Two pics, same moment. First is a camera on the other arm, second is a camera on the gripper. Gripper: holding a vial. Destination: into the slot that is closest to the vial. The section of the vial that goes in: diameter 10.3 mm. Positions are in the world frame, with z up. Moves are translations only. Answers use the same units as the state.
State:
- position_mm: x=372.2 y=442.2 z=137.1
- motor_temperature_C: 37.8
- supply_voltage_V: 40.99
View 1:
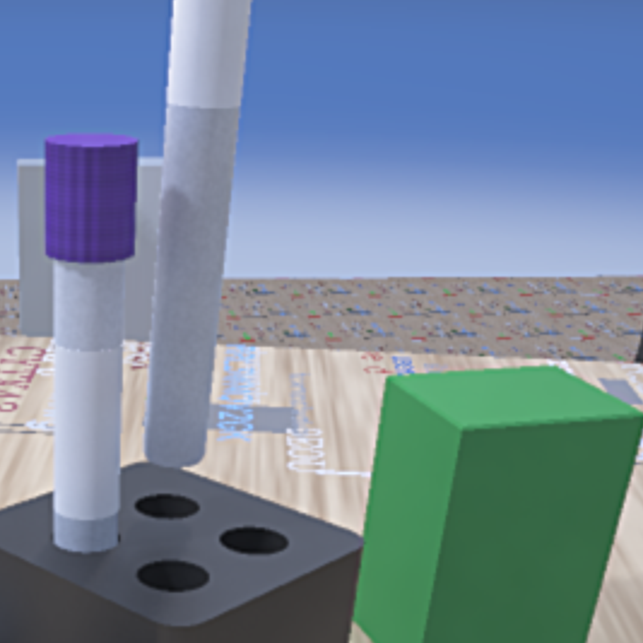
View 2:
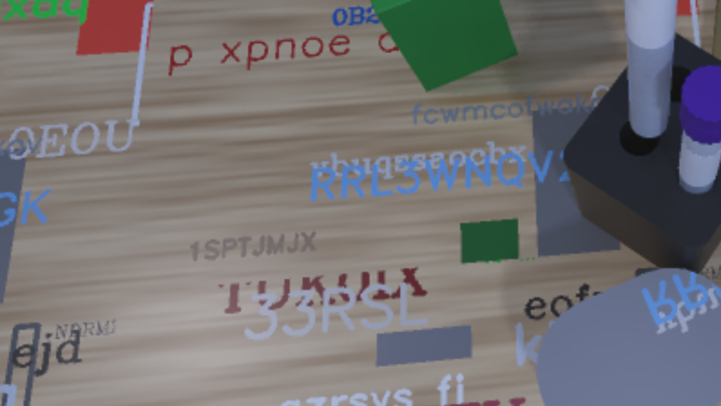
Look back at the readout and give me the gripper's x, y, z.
x=372.2 y=442.2 z=137.1
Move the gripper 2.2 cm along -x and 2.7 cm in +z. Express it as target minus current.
x=-22.0 y=0.0 z=27.0
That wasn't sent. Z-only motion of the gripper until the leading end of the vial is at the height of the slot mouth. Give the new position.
x=372.2 y=442.2 z=127.3
